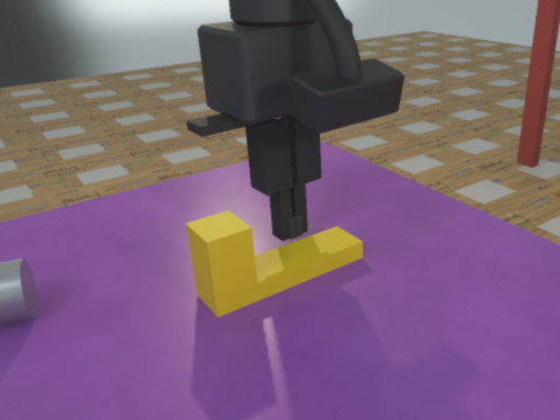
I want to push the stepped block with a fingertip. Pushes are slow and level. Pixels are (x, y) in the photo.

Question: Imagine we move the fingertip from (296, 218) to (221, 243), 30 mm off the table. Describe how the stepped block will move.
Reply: It slides, and turns counterclockwise by about 10° (seen from above).
